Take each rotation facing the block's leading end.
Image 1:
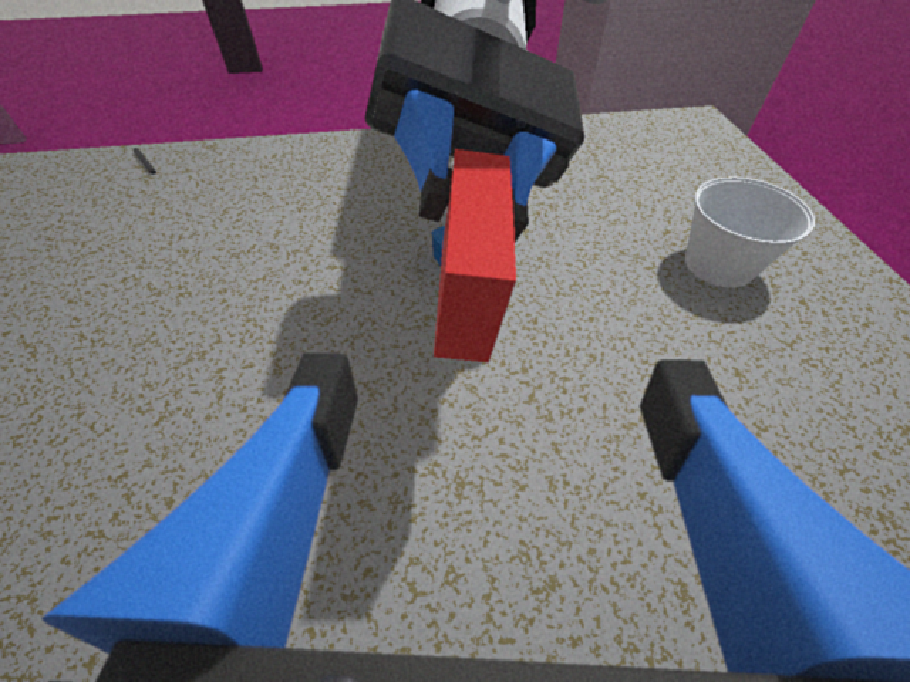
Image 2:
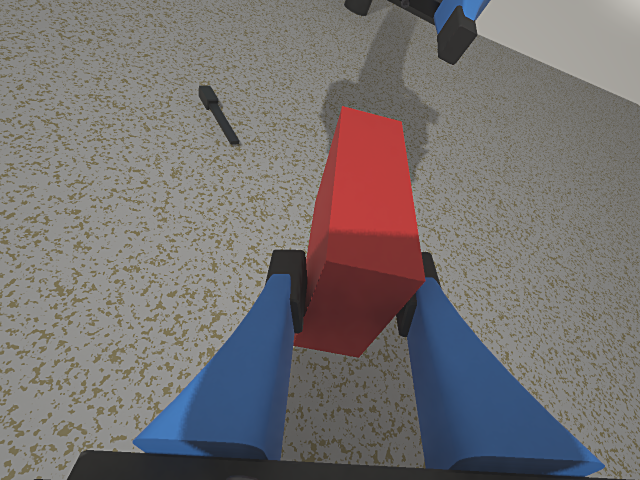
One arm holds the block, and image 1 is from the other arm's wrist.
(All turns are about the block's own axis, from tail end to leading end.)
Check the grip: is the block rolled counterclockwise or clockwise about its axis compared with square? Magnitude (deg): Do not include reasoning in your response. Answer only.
14 degrees counterclockwise
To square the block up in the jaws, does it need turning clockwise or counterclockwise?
Clockwise
